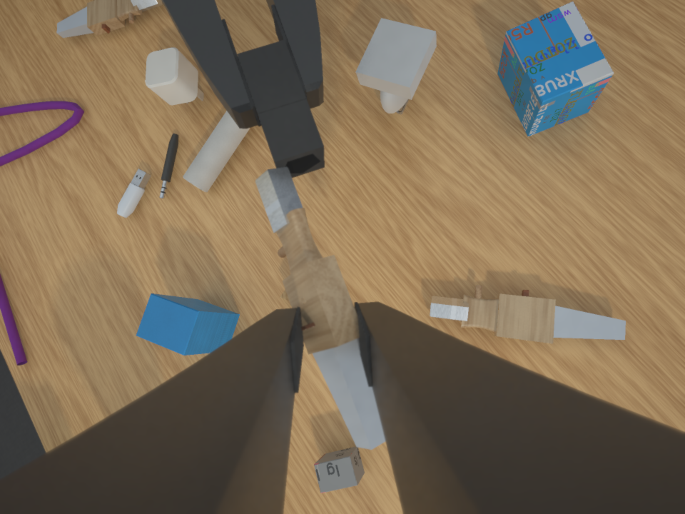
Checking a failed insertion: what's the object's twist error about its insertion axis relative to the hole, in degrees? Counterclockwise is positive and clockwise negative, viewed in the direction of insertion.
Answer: -26°
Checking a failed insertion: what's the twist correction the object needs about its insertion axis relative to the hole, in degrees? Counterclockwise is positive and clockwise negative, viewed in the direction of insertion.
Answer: 26°
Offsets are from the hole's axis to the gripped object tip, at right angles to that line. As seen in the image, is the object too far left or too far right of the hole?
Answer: Too far left
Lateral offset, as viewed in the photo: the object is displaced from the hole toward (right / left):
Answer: Left
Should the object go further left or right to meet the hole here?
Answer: right
